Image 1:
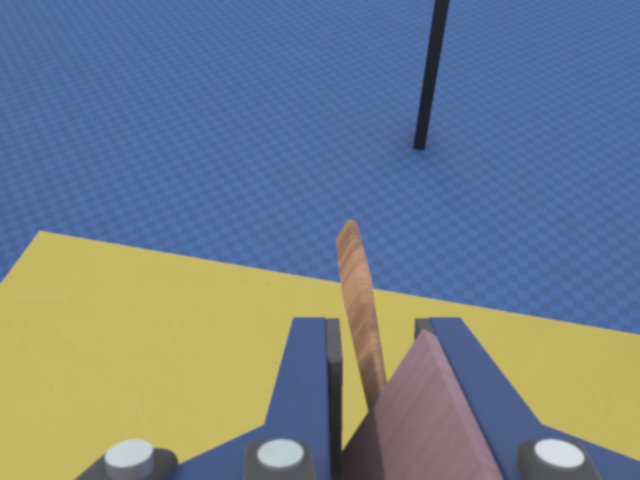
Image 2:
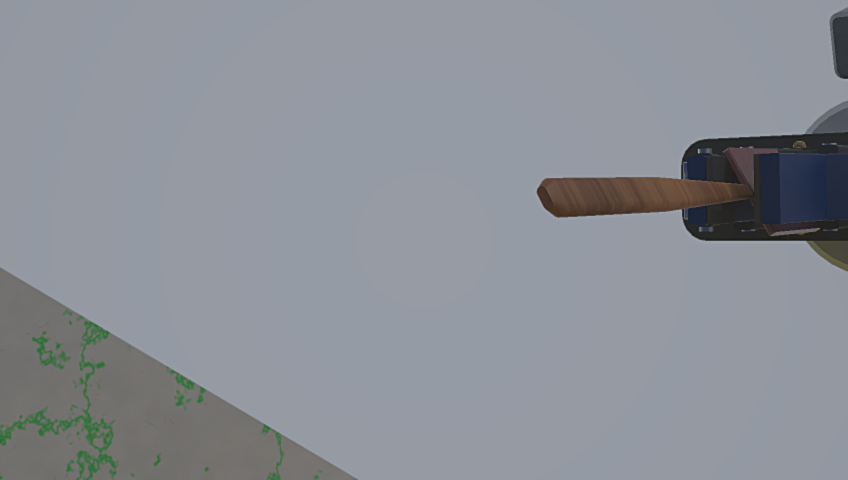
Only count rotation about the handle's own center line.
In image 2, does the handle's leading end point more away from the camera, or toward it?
toward

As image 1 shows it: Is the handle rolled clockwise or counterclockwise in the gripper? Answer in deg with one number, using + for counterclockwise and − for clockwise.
-30

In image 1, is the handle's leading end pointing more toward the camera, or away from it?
away
